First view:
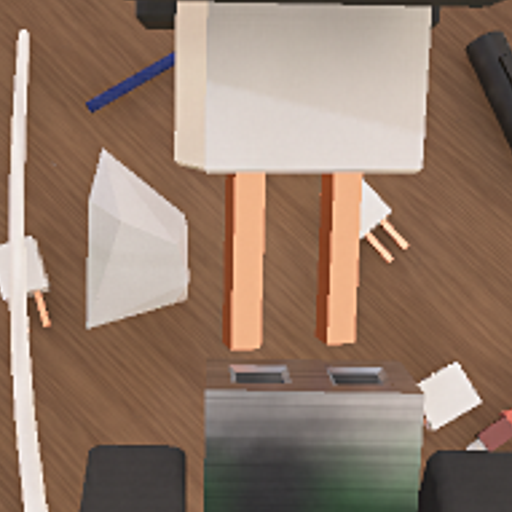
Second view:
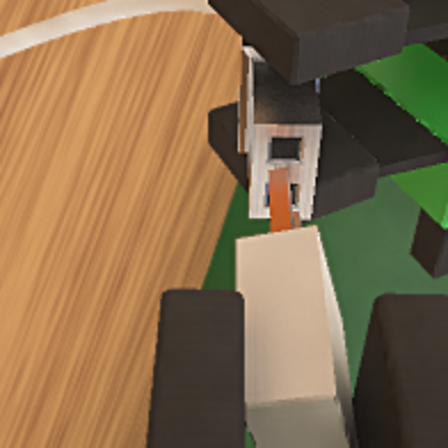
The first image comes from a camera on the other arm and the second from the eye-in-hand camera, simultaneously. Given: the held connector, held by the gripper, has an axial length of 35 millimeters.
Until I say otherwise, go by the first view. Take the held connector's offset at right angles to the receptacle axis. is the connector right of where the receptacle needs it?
no
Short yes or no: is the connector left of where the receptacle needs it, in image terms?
Yes
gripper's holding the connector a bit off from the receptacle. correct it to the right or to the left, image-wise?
to the right
